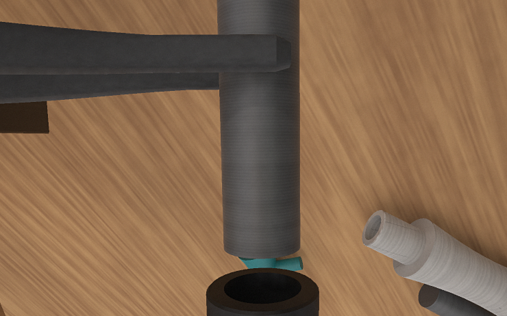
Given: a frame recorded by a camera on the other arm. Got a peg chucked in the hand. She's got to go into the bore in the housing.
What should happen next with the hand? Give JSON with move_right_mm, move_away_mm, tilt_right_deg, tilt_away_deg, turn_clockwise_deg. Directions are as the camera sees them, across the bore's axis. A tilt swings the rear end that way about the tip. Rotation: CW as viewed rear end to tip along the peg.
{"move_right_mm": 0.0, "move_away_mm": 0.0, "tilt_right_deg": 0, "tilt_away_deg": 0, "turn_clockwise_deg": 0}
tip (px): (262, 246)
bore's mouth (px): (262, 286)
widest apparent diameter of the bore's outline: 78 px
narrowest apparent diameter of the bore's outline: 31 px
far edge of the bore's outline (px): (262, 272)
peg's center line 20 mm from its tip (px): (260, 126)
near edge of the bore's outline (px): (262, 303)
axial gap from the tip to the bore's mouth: 7.1 mm
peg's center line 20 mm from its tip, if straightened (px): (260, 126)
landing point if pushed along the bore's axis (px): (262, 286)
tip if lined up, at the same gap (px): (262, 246)
